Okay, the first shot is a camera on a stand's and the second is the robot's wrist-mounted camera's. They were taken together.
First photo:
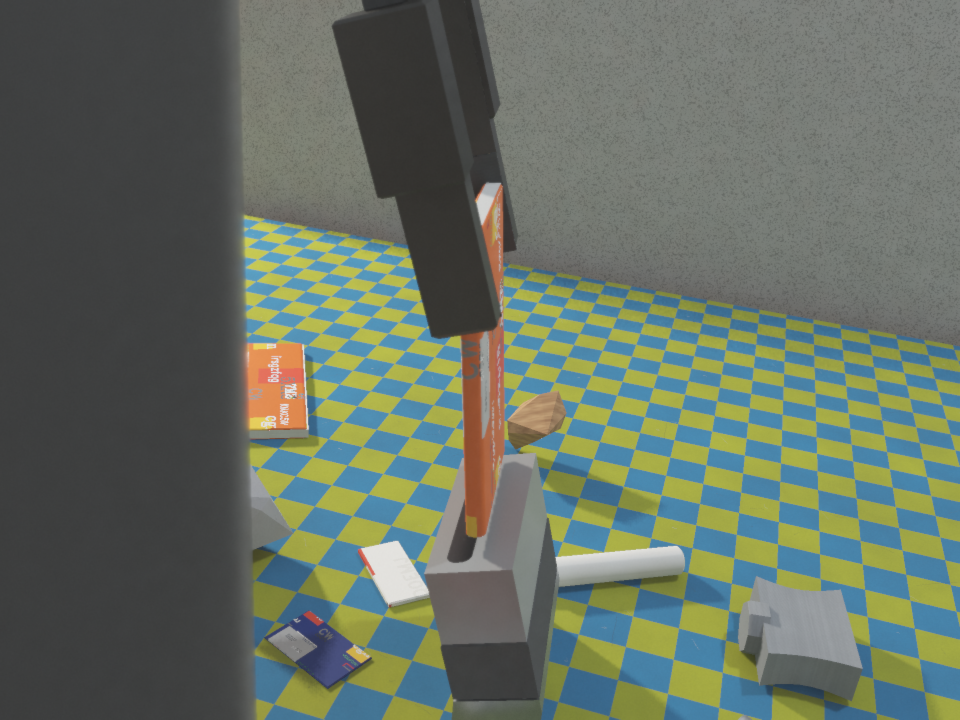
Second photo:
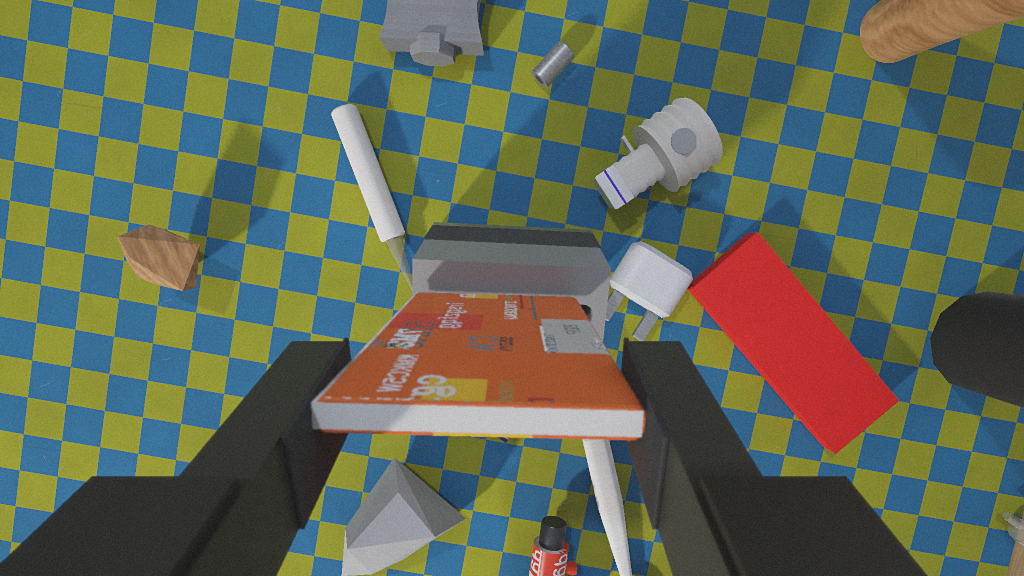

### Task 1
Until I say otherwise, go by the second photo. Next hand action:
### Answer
Tilt the held notebook's tail end 9 deg away from the camera, pivoting on its leading end. Shift the held notebook 6.1 mm right and 5.5 mm away from the camera. Then push it straight in.

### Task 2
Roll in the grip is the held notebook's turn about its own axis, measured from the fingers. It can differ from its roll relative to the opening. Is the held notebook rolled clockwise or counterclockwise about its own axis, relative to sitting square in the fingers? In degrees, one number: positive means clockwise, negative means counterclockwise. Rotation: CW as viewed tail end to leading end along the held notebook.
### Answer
2
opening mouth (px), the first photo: x=473, y=509
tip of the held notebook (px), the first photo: x=486, y=488
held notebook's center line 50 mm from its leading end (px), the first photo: x=484, y=374
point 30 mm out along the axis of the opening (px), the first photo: x=458, y=443
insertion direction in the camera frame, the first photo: [0.17, 0.90, 0.40]
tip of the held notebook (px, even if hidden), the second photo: x=496, y=303
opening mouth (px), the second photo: x=510, y=312
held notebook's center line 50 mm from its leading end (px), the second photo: x=491, y=335
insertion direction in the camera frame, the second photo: [0.00, -0.34, 0.94]
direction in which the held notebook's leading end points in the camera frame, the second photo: [-0.01, -0.18, 0.98]
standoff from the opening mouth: 5.2 mm
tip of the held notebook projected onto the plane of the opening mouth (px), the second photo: x=496, y=298
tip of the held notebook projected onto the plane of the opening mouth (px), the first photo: x=489, y=500

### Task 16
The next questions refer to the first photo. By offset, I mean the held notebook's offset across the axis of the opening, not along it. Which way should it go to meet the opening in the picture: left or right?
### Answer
Left

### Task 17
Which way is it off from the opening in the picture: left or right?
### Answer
Right
